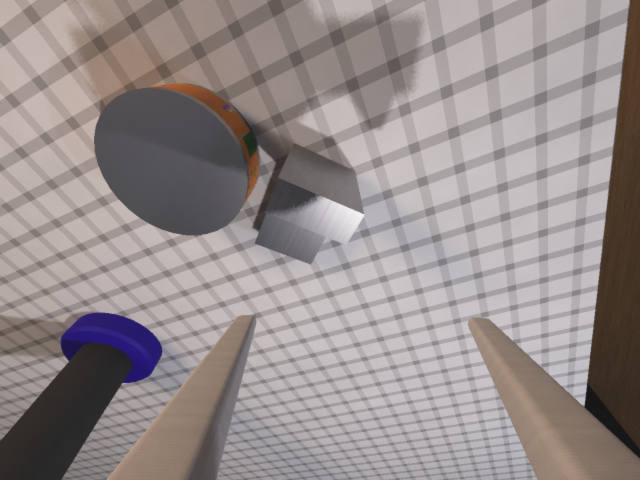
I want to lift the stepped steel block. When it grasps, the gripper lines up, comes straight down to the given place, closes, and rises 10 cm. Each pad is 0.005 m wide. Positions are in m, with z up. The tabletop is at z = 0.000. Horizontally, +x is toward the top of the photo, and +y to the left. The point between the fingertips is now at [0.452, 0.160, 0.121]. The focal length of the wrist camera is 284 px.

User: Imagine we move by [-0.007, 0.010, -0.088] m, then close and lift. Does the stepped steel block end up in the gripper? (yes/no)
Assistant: no

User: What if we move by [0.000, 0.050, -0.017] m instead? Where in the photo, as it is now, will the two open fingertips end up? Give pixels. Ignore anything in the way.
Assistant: [143, 284] and [323, 285]

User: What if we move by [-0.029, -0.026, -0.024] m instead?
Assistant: [328, 322] and [485, 324]
